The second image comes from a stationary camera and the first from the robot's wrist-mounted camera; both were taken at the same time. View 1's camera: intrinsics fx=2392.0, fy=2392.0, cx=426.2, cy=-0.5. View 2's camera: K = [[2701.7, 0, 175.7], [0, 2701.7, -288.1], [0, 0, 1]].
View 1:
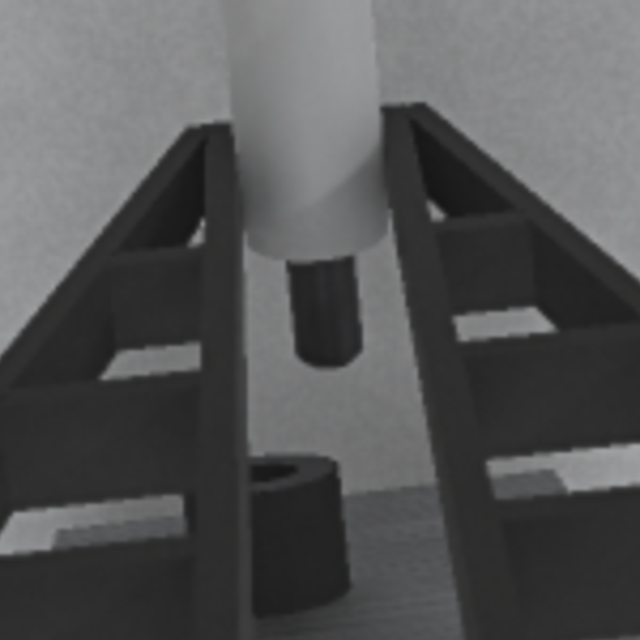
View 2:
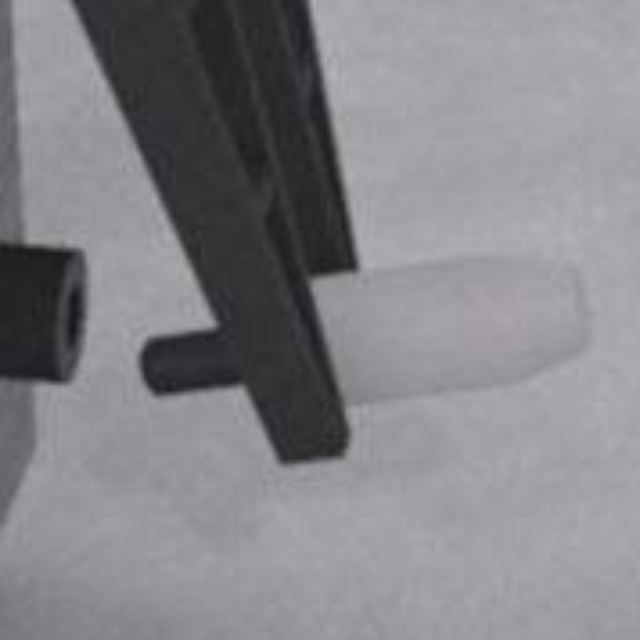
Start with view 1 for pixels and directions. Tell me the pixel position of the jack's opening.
(260, 474)
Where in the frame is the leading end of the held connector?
(330, 358)
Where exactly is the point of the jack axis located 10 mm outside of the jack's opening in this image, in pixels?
(247, 350)
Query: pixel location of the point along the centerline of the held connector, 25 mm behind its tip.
(301, 63)
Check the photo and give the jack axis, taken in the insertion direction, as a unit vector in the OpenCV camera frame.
[0.10, 0.99, 0.05]
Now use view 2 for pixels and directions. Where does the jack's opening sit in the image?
(72, 316)
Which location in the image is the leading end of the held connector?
(146, 368)
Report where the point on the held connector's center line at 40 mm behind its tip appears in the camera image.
(578, 308)
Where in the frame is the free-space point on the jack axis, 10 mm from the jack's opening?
(177, 326)
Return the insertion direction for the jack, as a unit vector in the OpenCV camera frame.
[-0.98, -0.05, 0.20]
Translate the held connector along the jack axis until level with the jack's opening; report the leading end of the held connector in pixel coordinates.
(56, 359)
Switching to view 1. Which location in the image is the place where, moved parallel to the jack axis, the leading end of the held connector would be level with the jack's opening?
(340, 463)
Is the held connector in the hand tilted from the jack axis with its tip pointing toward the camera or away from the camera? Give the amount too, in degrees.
Away, 14.7°
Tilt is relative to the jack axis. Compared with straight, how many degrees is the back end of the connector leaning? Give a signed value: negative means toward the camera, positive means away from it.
-14.7°
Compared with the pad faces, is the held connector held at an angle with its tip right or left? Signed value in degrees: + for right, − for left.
0.0
